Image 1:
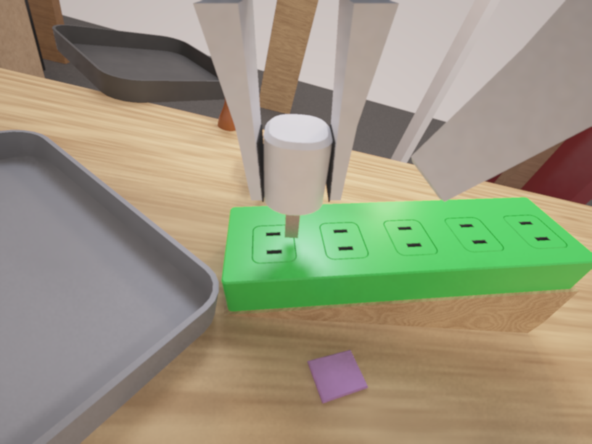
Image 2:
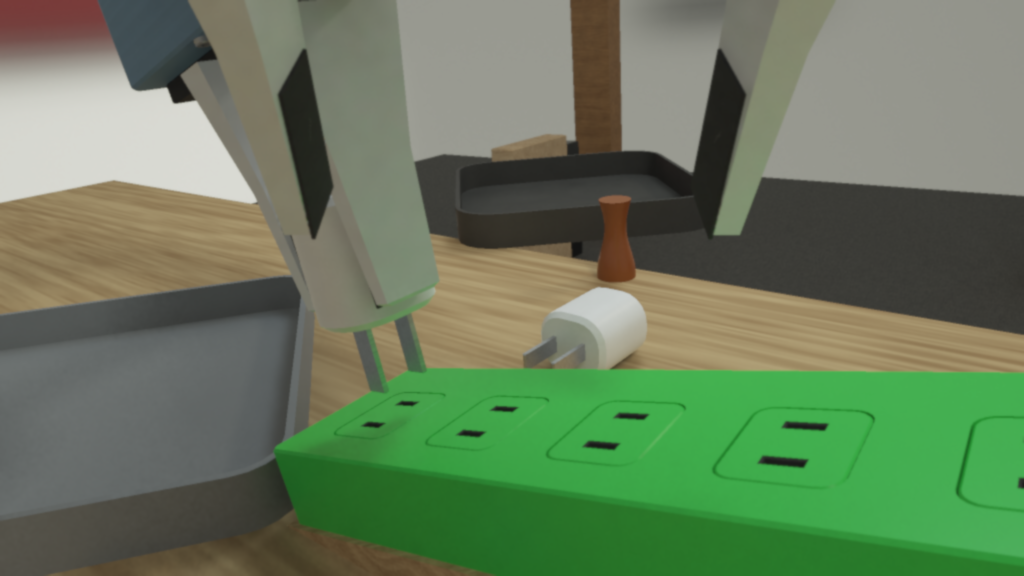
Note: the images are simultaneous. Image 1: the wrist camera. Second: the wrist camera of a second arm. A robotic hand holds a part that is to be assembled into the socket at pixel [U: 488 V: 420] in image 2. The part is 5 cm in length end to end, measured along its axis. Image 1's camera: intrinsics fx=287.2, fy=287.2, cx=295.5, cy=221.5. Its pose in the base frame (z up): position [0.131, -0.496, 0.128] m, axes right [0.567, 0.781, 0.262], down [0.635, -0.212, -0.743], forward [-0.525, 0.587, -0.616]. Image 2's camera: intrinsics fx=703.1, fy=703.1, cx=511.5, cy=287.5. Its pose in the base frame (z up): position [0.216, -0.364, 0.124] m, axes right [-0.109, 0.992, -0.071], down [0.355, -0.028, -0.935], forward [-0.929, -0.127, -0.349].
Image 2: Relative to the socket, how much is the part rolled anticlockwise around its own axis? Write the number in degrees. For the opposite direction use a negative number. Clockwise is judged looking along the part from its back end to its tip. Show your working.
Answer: Across its tip, its midline runs from (377,393) to (420,370)
Matched to the socket, that would run from (379,393) to (418,370)
So it's rolled about 5° clockwise
Answer: -5
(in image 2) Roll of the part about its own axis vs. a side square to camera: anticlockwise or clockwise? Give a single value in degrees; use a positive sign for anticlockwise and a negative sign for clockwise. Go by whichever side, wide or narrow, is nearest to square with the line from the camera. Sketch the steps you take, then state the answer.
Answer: Across its tip, its midline runs from (377,393) to (420,370)
Square to the camera, that would run from (372,389) to (425,373)
So it's rolled about 33° anticlockwise
Answer: 33
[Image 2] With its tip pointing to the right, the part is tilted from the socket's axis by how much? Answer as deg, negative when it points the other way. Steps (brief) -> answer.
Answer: Tip at (399,381)
10 mm back along its center line: (389,345)
If it were straight, that would be at (388,345)
The difference has a component of 1.0 px to the right
At about 3.97 px/mm, that's 1.0 / 3.97 = 0.3 mm
Its back end leans asin(0.3 / 10) = 2° that way, so its tip points to the left
Answer: -2
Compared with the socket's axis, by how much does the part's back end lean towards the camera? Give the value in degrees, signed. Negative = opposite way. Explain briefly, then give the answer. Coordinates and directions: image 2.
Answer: If it were straight, the part would be seen about 74° from end-on
It's seen about 72° from end-on
Its back end leans 74 - 72 = 2° nearer to the camera, so its tip points further from the camera
Answer: 2
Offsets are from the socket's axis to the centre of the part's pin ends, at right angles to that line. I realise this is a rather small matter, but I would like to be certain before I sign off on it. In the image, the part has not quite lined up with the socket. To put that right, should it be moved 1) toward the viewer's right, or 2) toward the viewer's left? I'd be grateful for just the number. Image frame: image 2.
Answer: 1
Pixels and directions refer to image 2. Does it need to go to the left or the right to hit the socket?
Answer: right
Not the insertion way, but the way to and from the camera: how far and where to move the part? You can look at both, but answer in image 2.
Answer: 20.1 mm closer to the camera
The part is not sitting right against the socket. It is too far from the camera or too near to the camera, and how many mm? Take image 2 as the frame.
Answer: Too far from the camera, by 20.1 mm.
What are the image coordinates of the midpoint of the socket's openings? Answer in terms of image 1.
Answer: (342,239)
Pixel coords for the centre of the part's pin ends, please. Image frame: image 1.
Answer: (291,228)
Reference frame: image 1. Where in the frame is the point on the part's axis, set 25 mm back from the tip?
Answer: (294,184)
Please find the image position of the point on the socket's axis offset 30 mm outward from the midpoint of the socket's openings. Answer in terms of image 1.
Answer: (352,191)
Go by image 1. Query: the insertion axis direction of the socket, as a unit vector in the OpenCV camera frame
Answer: [-0.03, 0.75, 0.66]
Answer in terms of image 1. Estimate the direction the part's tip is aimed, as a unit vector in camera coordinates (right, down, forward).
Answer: [-0.06, 0.76, 0.65]
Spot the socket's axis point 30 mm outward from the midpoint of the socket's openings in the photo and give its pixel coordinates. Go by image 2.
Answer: (453,302)
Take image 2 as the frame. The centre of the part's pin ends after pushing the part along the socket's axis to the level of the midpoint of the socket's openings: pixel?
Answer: (410,416)
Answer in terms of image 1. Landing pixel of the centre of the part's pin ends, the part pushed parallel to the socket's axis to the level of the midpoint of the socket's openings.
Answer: (291,242)
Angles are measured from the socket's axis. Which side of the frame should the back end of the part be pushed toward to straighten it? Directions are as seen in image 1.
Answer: Left
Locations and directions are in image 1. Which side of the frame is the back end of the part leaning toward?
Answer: Right
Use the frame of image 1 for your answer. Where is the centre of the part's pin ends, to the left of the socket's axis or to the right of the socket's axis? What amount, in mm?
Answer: 26.2 mm left
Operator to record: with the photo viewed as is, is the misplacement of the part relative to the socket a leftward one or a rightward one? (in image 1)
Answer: Leftward
